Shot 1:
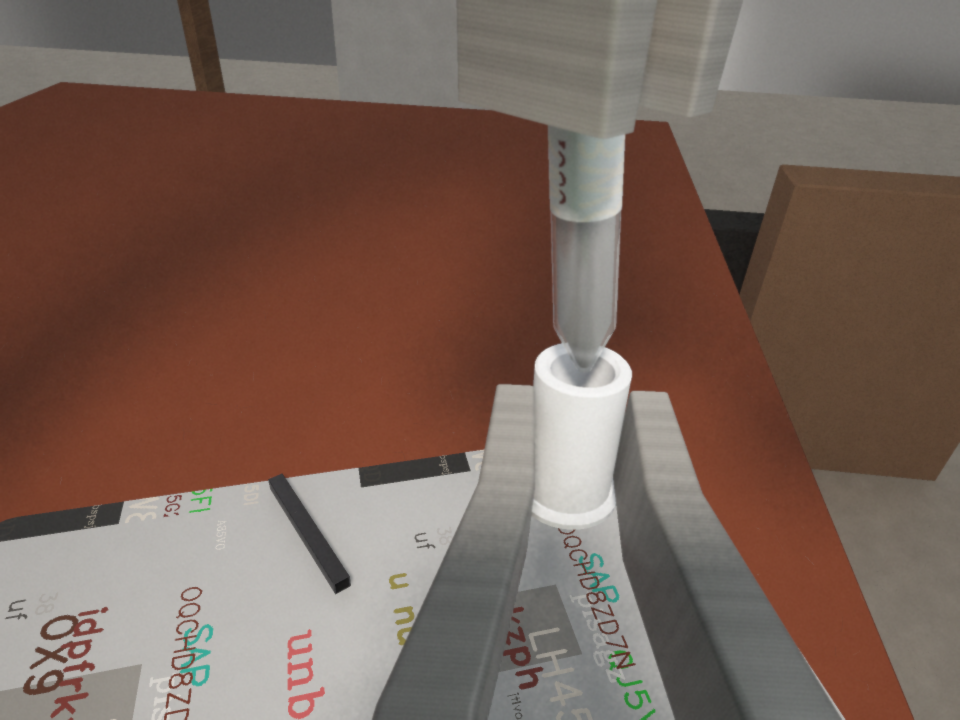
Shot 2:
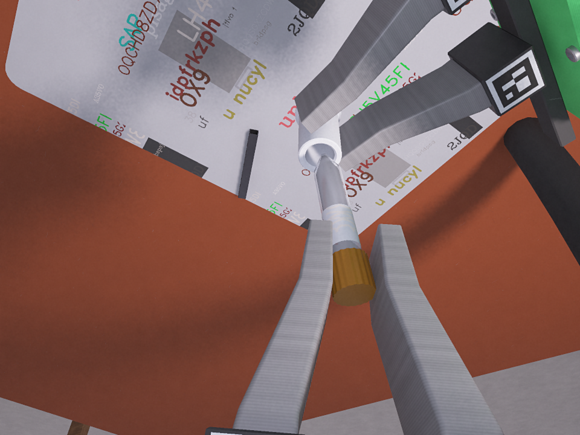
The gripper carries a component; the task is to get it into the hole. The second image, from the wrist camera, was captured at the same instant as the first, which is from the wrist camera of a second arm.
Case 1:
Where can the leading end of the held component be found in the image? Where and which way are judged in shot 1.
(584, 368)

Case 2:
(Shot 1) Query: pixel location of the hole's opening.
(583, 366)

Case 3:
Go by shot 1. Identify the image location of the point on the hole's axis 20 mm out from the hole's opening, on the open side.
(599, 250)

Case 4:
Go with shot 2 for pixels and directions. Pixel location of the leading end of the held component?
(323, 156)

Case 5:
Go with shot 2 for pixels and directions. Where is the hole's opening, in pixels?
(319, 156)

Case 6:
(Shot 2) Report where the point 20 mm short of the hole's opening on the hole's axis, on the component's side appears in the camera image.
(321, 195)

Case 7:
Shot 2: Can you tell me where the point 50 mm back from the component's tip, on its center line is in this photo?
(351, 277)

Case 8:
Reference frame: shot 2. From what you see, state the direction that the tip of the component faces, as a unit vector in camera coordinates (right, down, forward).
[-0.09, -0.76, 0.64]

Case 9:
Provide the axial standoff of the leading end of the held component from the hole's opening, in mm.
0.7 mm

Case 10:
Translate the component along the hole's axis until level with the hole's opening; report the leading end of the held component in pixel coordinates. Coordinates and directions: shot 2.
(323, 154)

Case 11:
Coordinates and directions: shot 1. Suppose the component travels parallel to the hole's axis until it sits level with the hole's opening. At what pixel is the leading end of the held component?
(583, 371)

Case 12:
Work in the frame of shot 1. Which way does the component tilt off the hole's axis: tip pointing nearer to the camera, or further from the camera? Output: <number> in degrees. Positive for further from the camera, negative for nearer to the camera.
+5

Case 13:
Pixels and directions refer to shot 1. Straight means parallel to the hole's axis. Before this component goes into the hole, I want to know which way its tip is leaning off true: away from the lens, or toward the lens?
Away from the lens

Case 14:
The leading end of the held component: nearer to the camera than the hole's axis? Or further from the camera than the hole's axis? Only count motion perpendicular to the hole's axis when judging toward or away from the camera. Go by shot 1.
nearer

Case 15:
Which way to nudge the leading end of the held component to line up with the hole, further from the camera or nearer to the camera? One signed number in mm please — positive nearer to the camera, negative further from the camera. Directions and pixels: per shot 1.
-1.6
